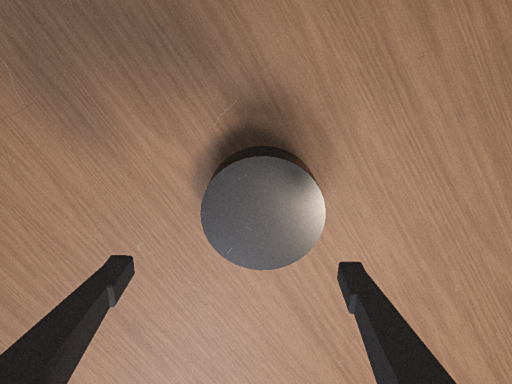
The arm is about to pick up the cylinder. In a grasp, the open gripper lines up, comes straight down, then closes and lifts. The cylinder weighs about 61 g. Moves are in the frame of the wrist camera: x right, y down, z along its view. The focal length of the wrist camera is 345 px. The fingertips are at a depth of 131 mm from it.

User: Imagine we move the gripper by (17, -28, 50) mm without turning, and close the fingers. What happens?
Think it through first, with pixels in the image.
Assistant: Open fingertips: (200, 190) and (347, 194)
Their height above the table: 11 mm
Way in: clear.
The fingers overlap it by 11 mm from their tips.
Width at the pads: 61 mm
Once gripped, the pads press on it about 10° from head-on.
Weight: about 61 g
Center of mass: (262, 208), 9 mm horizontally from the middle of where it's gripped
The pads can hold that.
Answer: It's held firmly, and lifts cleanly.

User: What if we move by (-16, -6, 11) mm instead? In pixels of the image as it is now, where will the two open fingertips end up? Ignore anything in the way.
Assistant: (105, 245) and (292, 250)

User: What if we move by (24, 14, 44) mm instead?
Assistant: (213, 273) and (365, 277)

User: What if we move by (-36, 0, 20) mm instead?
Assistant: (68, 255) and (243, 260)

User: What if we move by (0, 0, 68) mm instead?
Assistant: (175, 240) and (309, 243)

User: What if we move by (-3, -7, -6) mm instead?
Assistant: (119, 250) and (333, 256)

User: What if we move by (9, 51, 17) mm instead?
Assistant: (170, 375) and (350, 381)

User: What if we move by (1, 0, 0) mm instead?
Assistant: (138, 264) and (341, 270)

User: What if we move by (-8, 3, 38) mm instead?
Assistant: (144, 253) and (302, 258)
